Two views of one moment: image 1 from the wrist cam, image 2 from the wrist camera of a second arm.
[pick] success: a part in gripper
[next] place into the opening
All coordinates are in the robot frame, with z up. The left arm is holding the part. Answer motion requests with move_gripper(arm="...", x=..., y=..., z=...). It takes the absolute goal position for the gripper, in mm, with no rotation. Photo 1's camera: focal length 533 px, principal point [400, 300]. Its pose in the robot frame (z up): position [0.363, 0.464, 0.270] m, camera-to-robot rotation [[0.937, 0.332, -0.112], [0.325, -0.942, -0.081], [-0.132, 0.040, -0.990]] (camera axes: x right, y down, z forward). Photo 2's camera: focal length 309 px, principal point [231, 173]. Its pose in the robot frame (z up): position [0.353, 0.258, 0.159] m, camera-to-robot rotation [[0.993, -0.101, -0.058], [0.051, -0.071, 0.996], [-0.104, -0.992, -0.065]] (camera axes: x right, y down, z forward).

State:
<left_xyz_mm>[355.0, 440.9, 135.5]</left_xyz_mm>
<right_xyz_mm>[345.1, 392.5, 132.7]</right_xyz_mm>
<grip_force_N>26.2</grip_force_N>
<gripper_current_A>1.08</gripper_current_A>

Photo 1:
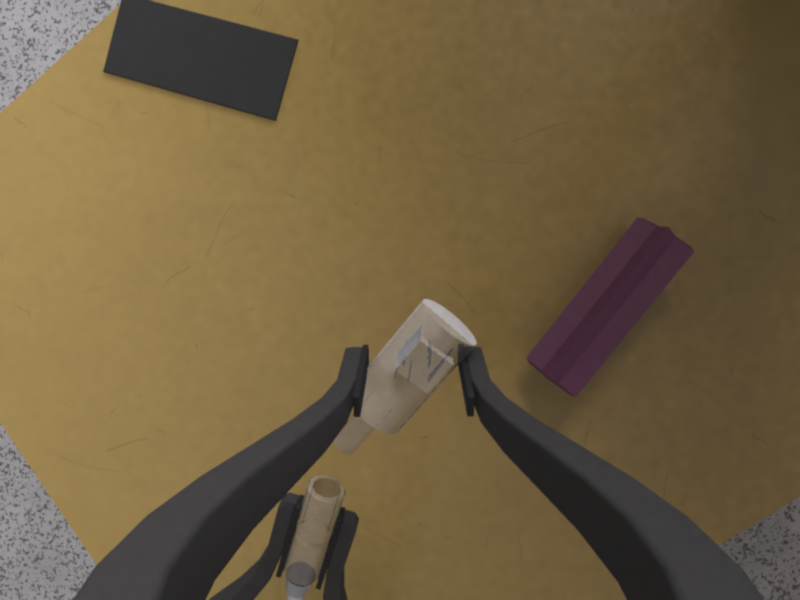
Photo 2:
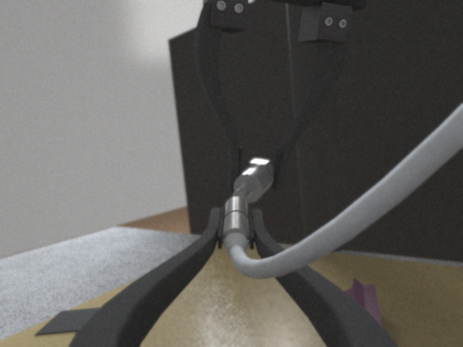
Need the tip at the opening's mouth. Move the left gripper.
move_gripper(arm="left", x=354.1, y=427.4, z=133.0)
